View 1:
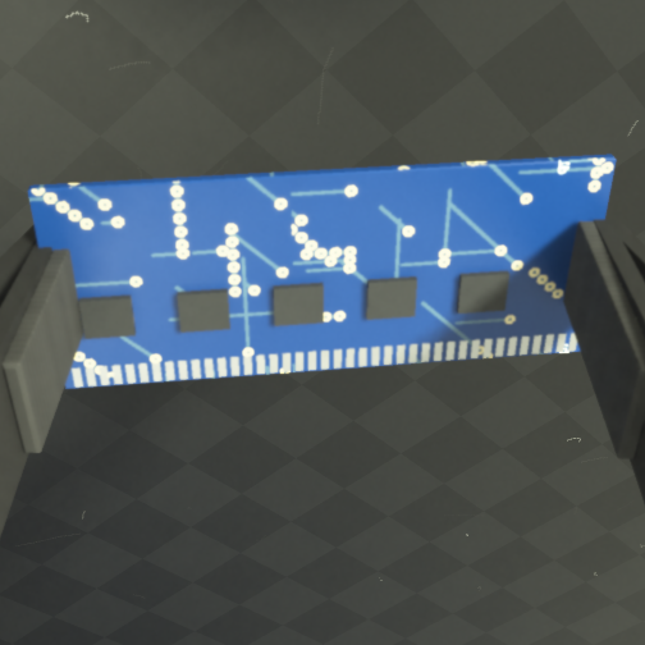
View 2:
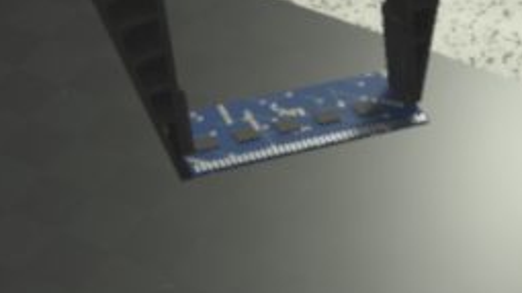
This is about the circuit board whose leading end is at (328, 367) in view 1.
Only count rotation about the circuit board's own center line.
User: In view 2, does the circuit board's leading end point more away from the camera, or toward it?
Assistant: toward

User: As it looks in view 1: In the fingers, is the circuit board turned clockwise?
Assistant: no
